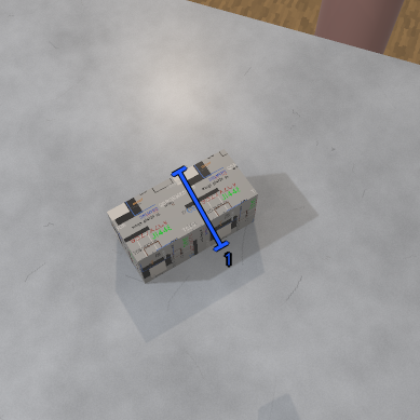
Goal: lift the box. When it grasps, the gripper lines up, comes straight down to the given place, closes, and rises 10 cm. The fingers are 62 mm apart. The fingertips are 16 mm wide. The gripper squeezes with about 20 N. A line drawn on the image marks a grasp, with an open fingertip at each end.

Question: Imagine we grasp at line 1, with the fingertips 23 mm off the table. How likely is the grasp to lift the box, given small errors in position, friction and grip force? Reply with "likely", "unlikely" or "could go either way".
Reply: likely
